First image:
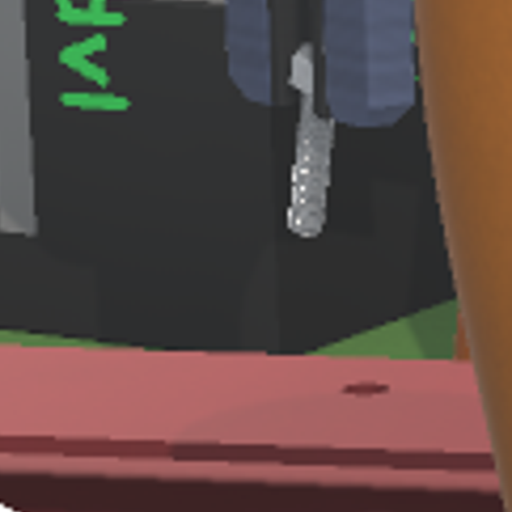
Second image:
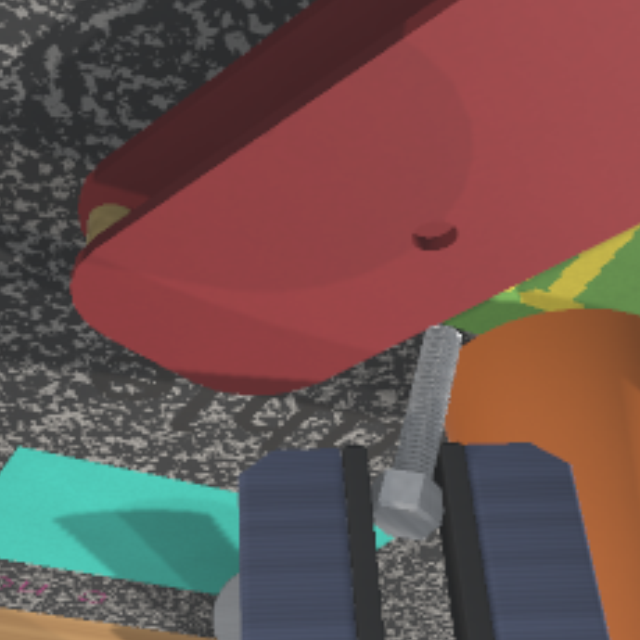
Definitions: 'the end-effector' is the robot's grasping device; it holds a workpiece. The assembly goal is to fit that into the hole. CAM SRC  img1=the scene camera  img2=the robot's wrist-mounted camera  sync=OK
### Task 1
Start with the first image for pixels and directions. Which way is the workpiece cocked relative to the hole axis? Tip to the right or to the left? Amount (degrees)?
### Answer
7° left
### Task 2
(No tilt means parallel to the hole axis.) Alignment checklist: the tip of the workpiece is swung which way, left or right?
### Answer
left
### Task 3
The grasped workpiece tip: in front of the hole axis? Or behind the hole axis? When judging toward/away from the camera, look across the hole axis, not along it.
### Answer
In front
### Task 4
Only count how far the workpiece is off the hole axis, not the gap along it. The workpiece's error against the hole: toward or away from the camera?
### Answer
Toward
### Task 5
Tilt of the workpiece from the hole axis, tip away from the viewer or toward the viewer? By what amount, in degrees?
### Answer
16° away
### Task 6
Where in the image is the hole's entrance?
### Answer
[365, 389]
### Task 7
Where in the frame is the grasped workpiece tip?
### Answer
[305, 228]
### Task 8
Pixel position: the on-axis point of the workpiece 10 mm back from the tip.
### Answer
[316, 126]
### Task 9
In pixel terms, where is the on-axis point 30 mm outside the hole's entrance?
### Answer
[355, 60]
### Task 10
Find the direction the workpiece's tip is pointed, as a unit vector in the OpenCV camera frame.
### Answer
[-0.15, 0.84, 0.52]
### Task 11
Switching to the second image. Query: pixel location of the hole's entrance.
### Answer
[434, 236]
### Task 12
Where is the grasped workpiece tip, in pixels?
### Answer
[443, 335]
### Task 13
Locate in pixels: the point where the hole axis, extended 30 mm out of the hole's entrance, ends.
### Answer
[482, 536]
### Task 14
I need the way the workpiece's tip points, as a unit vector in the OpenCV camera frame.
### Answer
[0.27, -0.75, 0.60]
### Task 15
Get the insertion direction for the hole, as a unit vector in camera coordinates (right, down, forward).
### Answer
[-0.03, -0.81, 0.59]
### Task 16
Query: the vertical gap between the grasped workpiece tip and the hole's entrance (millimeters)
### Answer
16.2
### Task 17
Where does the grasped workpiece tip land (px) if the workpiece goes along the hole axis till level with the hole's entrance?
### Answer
[420, 184]
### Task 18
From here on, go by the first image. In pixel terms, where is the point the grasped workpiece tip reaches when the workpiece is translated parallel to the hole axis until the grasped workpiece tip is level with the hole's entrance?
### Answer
[311, 405]
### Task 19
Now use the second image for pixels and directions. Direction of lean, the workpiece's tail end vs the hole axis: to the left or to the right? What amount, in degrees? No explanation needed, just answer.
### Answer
17° left
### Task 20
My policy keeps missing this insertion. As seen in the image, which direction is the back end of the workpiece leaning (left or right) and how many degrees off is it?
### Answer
Left, 17 degrees
